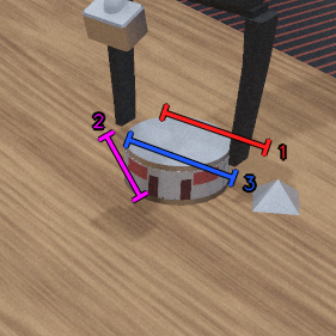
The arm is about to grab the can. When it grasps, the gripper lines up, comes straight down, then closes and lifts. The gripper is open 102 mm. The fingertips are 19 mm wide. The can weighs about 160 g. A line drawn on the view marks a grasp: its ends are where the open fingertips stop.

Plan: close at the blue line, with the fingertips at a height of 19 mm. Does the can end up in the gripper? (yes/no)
yes
